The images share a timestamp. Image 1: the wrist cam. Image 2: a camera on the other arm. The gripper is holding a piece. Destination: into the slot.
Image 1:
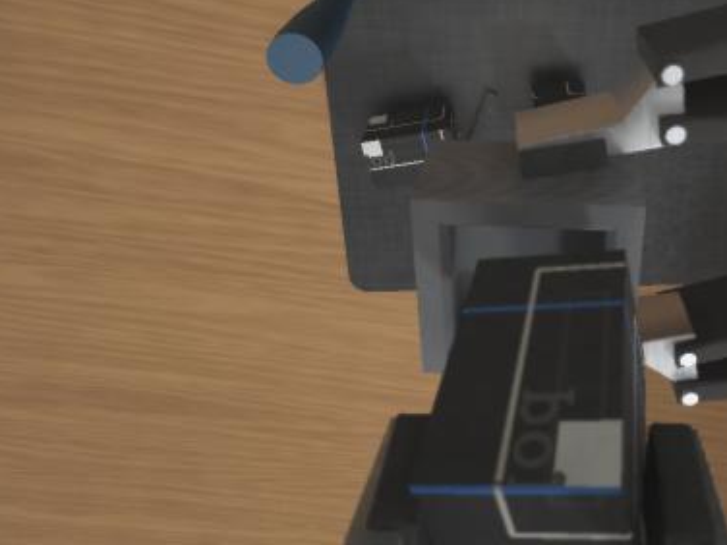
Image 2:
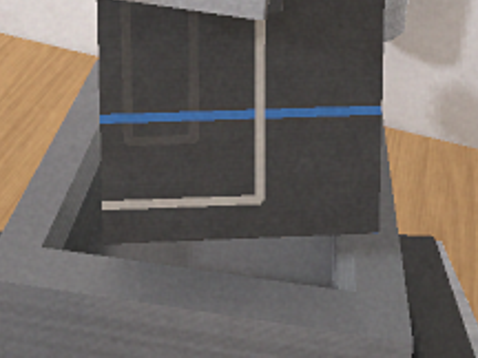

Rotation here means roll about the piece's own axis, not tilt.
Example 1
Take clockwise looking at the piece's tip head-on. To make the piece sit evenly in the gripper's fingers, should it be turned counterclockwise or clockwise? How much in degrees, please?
counterclockwise, 12°
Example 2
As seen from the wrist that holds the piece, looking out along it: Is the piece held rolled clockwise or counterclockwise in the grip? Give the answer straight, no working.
counterclockwise
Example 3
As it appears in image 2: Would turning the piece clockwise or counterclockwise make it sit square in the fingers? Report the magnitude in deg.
clockwise, 12°
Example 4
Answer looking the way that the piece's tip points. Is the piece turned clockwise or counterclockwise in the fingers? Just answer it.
counterclockwise
